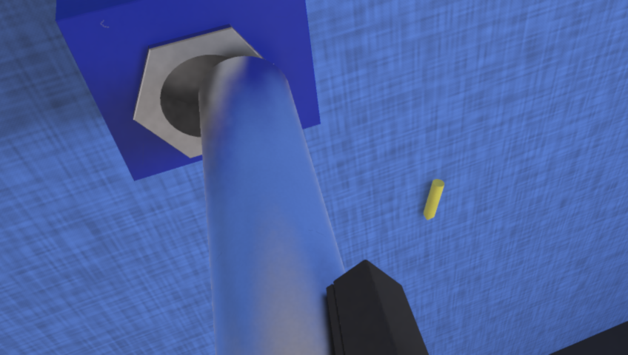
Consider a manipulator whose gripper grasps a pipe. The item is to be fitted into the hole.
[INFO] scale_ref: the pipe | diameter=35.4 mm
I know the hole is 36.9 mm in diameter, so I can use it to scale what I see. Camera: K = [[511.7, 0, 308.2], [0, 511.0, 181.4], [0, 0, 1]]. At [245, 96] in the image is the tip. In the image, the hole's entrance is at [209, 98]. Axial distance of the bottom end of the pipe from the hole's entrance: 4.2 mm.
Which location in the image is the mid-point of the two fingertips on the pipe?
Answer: [291, 336]

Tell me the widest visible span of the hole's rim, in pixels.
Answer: 96 px

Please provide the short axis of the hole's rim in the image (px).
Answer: 81 px

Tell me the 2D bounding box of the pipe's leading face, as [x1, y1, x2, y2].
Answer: [198, 56, 289, 132]

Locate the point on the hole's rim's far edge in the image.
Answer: [224, 133]

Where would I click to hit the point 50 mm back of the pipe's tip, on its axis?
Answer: [261, 184]

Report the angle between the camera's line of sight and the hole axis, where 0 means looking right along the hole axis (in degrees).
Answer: 32°

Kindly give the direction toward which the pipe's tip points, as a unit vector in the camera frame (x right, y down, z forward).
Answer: [-0.19, -0.68, 0.71]

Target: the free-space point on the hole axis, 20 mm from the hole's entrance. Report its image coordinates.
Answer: [219, 126]

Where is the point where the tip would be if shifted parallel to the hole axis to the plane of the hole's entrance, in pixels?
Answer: [242, 91]

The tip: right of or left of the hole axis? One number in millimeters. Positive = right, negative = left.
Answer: 13.0

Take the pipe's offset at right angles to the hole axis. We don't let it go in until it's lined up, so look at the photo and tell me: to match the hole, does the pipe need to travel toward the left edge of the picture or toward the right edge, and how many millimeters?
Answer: Toward the left edge, 13.0 mm
